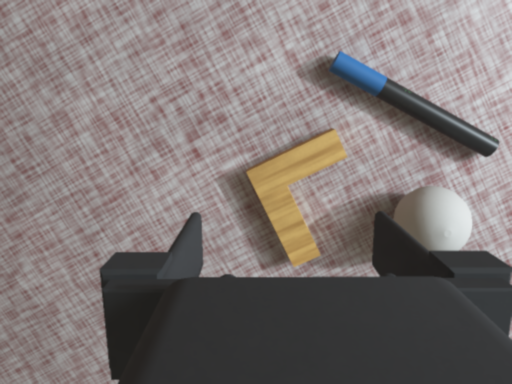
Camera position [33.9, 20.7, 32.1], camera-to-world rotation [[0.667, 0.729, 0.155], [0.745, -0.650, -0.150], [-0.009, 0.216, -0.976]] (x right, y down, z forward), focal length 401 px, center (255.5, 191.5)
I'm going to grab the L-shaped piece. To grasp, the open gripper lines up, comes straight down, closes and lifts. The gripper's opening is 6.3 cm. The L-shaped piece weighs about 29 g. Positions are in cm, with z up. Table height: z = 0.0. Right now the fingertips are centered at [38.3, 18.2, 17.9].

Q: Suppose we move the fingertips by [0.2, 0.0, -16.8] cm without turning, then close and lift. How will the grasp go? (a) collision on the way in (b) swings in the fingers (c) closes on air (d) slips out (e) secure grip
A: a

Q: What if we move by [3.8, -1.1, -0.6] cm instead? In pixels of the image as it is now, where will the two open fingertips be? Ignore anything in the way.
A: [248, 318] and [405, 318]

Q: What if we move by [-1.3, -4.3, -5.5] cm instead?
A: [141, 238] and [262, 238]
